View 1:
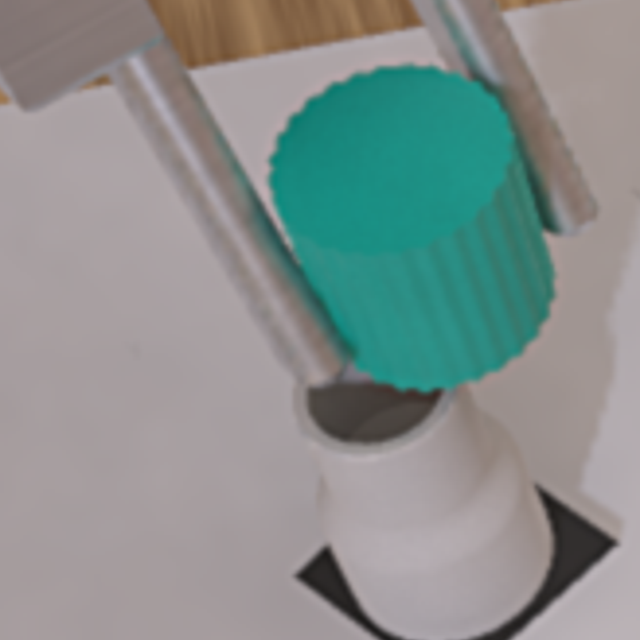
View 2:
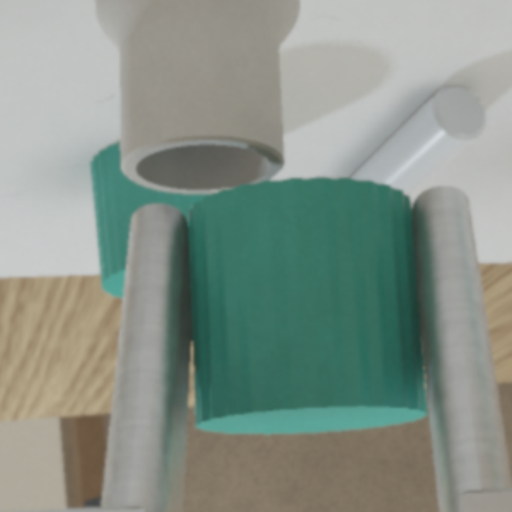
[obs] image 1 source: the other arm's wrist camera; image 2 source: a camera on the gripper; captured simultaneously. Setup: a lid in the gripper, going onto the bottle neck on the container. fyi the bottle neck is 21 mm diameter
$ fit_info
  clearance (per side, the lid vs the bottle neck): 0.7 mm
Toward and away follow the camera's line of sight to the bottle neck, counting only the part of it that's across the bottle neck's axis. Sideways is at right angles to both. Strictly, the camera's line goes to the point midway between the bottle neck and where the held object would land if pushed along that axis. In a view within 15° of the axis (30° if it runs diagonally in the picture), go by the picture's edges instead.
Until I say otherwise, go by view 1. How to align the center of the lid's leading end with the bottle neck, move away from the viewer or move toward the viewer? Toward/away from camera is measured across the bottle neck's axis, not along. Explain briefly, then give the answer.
View 1: leading end at (441, 296), bottle neck at (375, 387)
View 2: leading end at (299, 210), bottle neck at (203, 168)
Let g be the gap along the axis, d the offset away from view 1's camera, and s the offset to the right in view 1
s ≈ 11.6 mm
In view 1 it looks 7.0 mm out along the axis: 0.64 g + 0.77 d - 0.02 s = 7.0
In view 2 it looks 5.5 mm out along the axis: 0.94 g - 0.34 d + 0.03 s = 5.5
Solving: g = 6.8 mm, d = 3.7 mm
=> Toward
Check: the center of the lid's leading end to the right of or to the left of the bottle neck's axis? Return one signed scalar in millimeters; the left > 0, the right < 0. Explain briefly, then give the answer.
Leading end at (441, 296), bottle neck at (375, 387)
Gap along the axis ≈ 6.9 mm
Pushed straight on, it lands at (455, 330)
Its miss has a component of 95.8 px to the right
Scale that way ≈ 8.26 px/mm
Offset = 95.8 / 8.26 = 11.6 mm
=> -11.6
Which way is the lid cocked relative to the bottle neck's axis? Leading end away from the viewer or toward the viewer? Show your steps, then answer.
If it were straight, the lid would be seen about 41° from end-on
It's seen about 39° from end-on
Its tail end leans 41 - 39 = 2° toward the viewer, so its leading end points away from the viewer
=> Away
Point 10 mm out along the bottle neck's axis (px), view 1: (353, 338)
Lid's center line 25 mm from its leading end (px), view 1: (392, 165)
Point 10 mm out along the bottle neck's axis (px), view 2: (205, 243)
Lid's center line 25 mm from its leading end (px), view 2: (310, 409)
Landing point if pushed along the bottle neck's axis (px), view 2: (297, 158)
